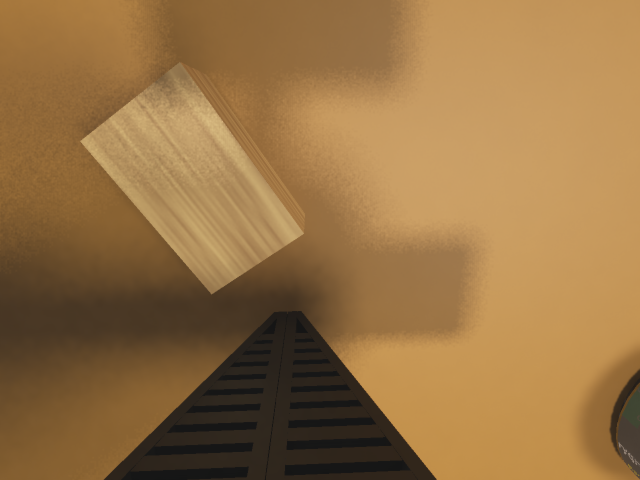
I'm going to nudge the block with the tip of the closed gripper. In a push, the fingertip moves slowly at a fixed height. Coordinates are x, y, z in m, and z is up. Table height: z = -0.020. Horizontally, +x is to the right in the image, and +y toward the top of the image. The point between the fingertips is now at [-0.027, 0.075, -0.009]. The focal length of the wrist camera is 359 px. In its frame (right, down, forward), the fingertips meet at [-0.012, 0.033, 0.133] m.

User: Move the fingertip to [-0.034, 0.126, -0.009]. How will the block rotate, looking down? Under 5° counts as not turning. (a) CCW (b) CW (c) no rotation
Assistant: a

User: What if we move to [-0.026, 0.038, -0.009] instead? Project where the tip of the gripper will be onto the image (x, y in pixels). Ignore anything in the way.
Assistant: [291, 409]
